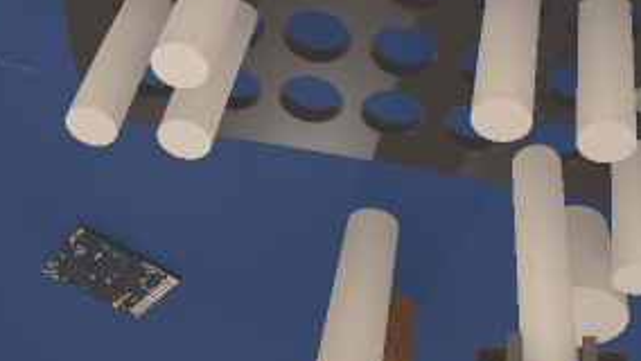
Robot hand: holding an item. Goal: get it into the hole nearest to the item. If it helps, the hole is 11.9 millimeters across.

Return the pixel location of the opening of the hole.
(555, 145)
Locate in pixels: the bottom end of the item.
(536, 159)
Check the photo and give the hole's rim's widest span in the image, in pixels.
62
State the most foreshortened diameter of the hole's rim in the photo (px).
42
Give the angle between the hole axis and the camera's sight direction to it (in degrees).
46
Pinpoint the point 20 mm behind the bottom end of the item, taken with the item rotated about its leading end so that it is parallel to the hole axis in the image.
(531, 244)
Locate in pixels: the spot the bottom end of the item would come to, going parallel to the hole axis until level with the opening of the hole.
(537, 131)
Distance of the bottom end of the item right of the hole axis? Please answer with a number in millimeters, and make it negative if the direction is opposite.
-3.5
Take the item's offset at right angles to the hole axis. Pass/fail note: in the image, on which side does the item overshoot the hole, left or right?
Left
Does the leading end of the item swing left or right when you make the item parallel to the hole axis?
Right
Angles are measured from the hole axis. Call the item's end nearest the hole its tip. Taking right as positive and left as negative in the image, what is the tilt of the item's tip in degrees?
-5°
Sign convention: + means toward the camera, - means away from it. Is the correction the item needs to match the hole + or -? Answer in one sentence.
The correction is -.
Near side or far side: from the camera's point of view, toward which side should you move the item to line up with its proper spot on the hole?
Far side
